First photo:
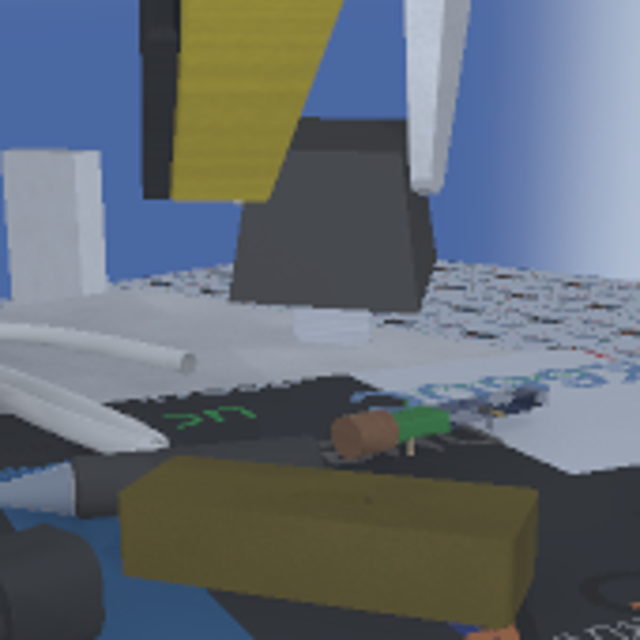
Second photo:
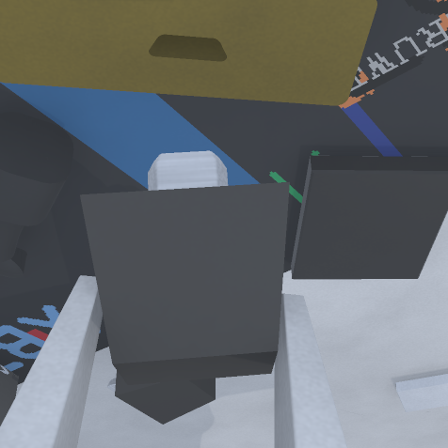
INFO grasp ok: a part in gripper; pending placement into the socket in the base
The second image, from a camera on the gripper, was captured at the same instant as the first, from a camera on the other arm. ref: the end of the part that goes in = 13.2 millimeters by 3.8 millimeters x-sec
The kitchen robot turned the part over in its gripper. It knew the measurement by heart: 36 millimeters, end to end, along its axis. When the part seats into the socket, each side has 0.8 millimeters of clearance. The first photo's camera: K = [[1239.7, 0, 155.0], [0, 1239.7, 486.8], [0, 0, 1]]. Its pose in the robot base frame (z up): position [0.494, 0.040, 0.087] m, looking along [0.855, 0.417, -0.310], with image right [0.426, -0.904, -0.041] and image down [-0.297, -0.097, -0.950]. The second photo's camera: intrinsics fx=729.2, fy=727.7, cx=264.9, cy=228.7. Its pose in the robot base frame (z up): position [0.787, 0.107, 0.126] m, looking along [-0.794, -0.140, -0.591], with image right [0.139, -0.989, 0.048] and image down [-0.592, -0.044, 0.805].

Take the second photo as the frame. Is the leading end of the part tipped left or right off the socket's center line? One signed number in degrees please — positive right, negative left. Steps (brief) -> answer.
Leading end at [186, 156]
30 mm back along its center line: [196, 332]
If it were straight, that would be at [182, 313]
The difference has a component of 14.0 px right
At about 6.84 px/mm, that's 14.0 / 6.84 = 2.0 mm
Its tail end leans asin(2.0 / 30) = 4° that way, so its leading end points left
Final answer: -4
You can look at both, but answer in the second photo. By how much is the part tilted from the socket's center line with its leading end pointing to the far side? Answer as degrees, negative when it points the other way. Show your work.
Leading end at [186, 156]
30 mm back along its center line: [196, 332]
If it were straight, that would be at [182, 313]
The difference has a component of 24.3 px to the far side
At about 3.33 px/mm, that's 24.3 / 3.33 = 7.3 mm
Its tail end leans asin(7.3 / 30) = 14° that way, so its leading end points to the near side
Final answer: -14
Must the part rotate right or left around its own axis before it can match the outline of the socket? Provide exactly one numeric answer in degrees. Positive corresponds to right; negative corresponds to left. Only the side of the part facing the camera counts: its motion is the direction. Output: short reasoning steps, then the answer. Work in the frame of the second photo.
Across its leading end, its midline runs from [153, 158] to [218, 154]
Matched to the socket, that would run from [153, 156] to [218, 156]
So it's rolled about 6° left
Final answer: 6
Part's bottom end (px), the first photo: [334, 340]
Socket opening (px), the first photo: [333, 496]
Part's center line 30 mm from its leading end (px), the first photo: [335, 169]
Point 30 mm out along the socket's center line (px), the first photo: [333, 329]
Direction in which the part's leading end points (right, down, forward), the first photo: [0.07, 0.84, 0.54]
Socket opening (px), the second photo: [188, 47]
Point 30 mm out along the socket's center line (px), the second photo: [186, 166]
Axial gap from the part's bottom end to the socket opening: 28.1 mm
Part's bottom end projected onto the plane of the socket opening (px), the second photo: [188, 46]
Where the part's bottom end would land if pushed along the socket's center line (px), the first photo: [333, 495]
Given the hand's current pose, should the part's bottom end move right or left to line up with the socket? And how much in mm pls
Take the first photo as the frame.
Left, 0.1 mm
